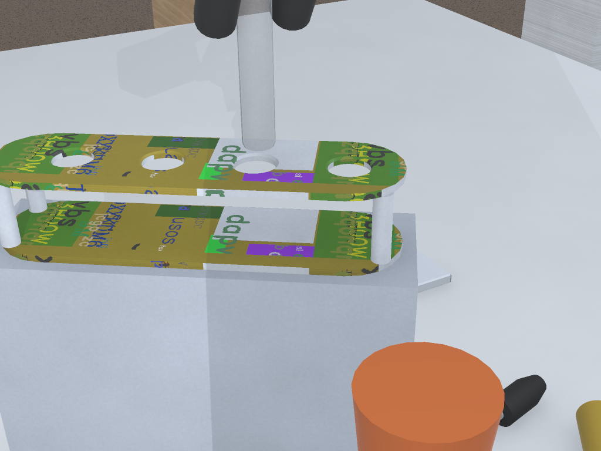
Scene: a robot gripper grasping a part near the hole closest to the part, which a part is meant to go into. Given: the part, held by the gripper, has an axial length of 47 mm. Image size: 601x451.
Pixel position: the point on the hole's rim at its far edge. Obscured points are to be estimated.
(254, 154)
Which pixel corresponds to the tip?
(259, 144)
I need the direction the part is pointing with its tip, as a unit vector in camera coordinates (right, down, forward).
[0.01, 0.87, 0.49]
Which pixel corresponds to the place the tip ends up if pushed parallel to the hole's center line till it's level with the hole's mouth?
(259, 162)
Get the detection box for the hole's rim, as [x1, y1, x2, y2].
[233, 154, 276, 172]
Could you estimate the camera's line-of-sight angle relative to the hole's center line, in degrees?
65°
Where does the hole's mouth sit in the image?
(255, 163)
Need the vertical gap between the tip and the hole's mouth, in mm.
4.8 mm
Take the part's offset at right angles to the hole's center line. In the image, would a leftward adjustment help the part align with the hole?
Yes
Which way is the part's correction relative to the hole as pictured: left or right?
Left
